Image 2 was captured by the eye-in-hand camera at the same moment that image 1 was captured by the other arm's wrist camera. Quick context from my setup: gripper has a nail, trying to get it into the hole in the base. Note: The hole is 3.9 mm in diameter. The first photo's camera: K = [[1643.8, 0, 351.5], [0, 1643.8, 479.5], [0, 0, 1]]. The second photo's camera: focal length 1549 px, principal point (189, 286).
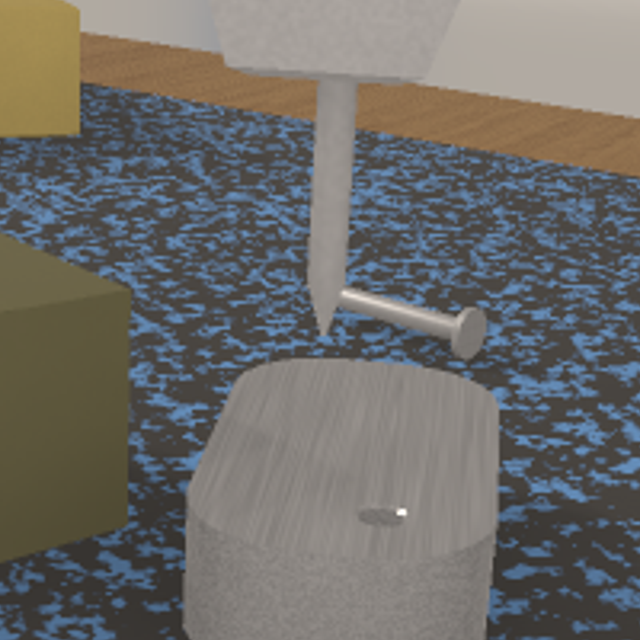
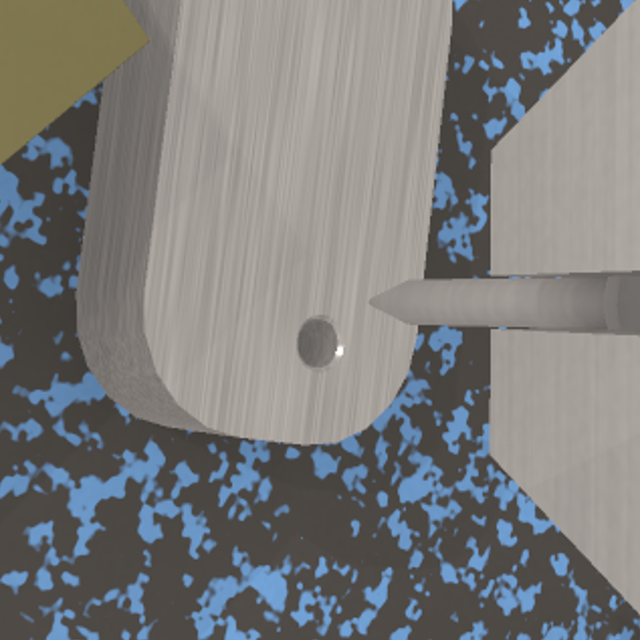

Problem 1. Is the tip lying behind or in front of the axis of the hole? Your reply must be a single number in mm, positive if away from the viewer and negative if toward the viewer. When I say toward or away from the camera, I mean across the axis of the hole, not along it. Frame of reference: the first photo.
3
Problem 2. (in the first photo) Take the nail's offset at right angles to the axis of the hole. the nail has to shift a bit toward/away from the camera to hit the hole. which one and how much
toward, 3 mm
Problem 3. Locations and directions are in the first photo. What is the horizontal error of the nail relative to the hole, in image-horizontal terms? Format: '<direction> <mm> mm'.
left 6 mm
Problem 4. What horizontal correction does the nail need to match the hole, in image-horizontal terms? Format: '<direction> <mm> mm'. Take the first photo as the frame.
right 6 mm
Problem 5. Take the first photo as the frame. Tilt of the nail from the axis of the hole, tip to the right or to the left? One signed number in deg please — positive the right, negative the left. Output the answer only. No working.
0
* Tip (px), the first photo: (323, 335)
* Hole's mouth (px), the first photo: (381, 514)
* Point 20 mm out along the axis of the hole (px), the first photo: (401, 275)
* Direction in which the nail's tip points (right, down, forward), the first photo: [-0.06, 0.92, 0.39]
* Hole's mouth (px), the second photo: (320, 343)
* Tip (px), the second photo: (371, 302)
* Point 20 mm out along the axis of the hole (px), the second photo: (491, 351)
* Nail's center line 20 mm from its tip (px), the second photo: (578, 302)
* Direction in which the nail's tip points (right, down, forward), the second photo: [-0.50, 0.01, 0.87]
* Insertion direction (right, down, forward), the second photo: [-0.50, 0.01, 0.86]
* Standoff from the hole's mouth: 14 mm
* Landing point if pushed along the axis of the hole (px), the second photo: (262, 301)
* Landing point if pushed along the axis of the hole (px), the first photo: (313, 495)
